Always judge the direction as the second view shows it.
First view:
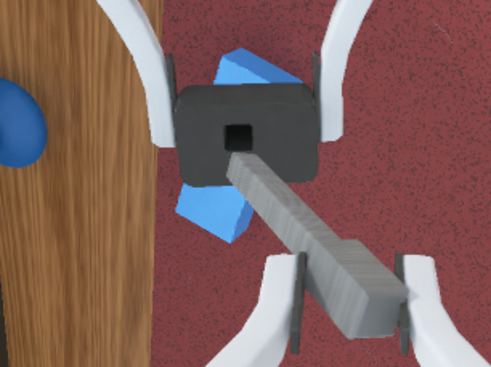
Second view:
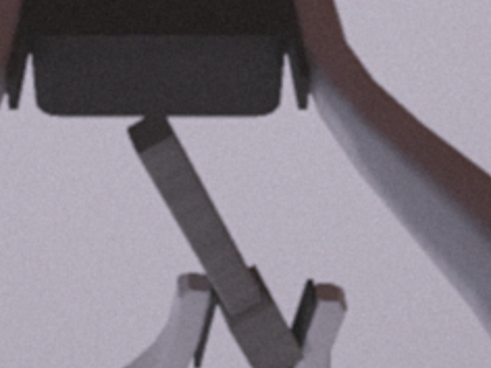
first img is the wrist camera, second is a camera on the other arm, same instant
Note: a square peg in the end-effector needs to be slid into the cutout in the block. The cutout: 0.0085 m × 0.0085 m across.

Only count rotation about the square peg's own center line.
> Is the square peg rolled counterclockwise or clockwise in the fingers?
Counterclockwise

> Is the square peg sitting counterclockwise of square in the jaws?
Yes
